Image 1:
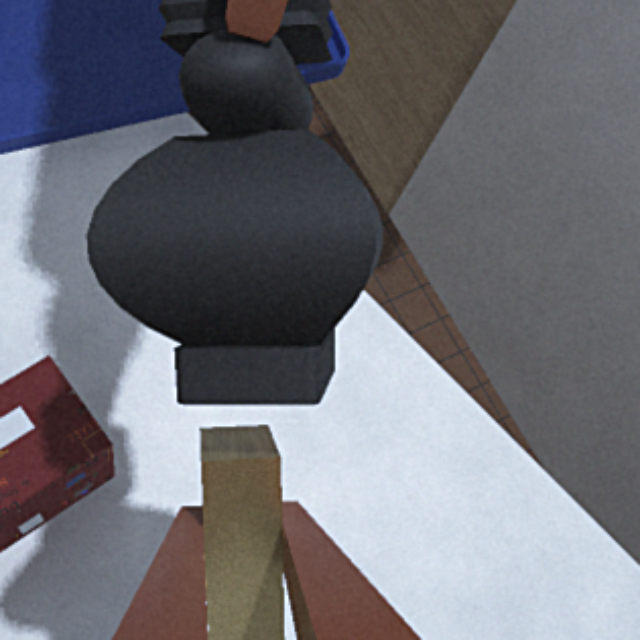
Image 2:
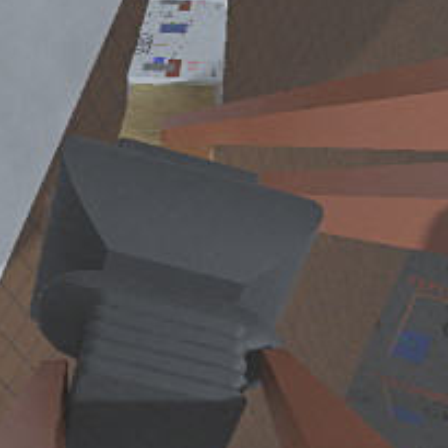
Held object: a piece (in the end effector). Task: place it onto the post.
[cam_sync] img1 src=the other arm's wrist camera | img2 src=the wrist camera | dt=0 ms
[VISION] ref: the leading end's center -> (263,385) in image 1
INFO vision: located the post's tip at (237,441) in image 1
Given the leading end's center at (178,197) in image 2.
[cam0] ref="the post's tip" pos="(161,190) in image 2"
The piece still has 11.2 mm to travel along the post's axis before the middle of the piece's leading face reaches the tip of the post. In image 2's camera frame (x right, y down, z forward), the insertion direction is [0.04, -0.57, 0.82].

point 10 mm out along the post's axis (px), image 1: (235,388)
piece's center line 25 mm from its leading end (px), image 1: (258,239)
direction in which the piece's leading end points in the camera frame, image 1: [0.03, 0.98, 0.21]
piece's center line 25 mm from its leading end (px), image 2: (169,261)
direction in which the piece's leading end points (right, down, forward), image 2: [0.04, -0.58, 0.81]
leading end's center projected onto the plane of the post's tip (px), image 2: (181,174)
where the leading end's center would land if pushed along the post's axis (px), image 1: (265,447)

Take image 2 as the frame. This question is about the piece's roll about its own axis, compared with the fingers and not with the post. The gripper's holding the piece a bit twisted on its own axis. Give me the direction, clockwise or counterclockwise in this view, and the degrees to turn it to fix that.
Counterclockwise, 14°

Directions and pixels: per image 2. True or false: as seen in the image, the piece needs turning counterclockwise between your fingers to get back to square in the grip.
True

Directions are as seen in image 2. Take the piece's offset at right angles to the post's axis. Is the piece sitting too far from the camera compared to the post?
No

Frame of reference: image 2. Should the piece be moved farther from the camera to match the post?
Yes

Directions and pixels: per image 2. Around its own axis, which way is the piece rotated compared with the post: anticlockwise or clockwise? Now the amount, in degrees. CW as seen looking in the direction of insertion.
clockwise, 15°

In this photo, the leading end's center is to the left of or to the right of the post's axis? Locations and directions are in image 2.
right

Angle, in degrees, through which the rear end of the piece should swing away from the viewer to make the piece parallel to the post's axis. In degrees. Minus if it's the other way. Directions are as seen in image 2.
0

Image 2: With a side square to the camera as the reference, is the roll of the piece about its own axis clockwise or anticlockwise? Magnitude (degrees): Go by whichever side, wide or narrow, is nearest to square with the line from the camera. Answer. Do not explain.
clockwise, 8°
